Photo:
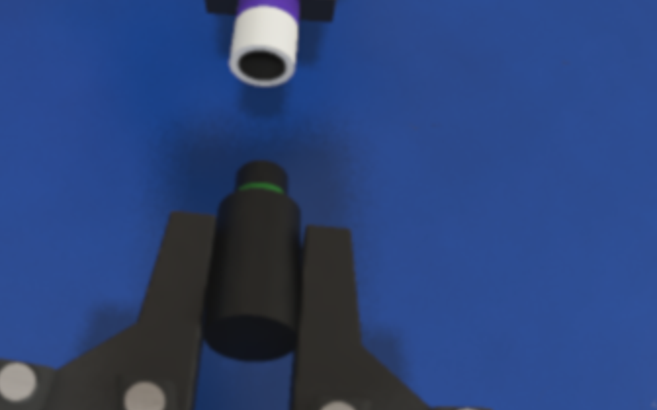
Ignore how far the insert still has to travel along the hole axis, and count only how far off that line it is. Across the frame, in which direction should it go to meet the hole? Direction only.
left

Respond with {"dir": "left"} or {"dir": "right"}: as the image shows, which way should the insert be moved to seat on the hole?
{"dir": "left"}

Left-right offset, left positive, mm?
-1.8 mm

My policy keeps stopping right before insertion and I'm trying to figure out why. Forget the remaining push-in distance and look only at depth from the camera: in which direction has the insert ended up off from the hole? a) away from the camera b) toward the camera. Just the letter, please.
b

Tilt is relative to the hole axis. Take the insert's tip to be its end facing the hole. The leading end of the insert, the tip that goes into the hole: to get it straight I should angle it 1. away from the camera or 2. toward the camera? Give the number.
2
